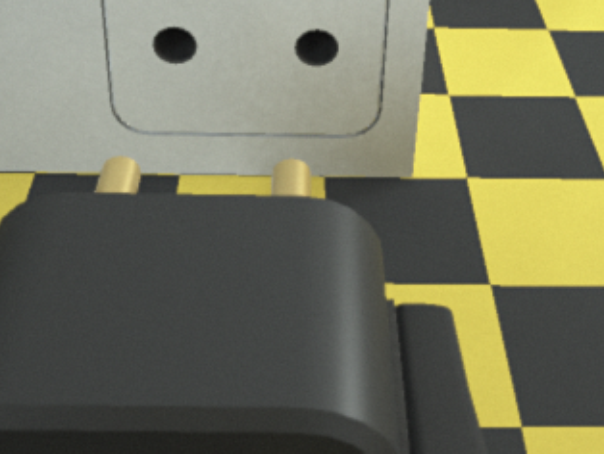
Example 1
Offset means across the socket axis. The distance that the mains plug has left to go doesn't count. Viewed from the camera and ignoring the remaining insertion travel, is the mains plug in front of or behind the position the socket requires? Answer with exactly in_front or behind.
behind
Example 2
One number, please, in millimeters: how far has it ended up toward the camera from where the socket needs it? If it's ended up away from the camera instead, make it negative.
-0.7 mm
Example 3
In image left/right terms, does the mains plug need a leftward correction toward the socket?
No
